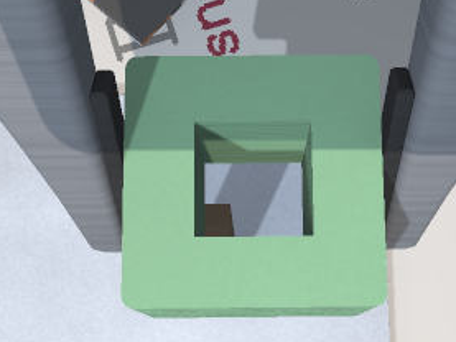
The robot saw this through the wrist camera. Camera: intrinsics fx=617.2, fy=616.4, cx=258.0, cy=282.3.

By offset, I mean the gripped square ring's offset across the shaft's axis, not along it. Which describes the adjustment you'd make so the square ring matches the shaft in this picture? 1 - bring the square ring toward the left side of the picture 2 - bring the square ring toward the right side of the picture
1
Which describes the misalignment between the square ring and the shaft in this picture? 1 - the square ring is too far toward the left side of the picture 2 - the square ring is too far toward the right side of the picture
2
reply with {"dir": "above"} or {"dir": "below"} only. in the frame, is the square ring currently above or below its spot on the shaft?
{"dir": "above"}
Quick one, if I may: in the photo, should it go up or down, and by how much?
Down, 1.8 mm
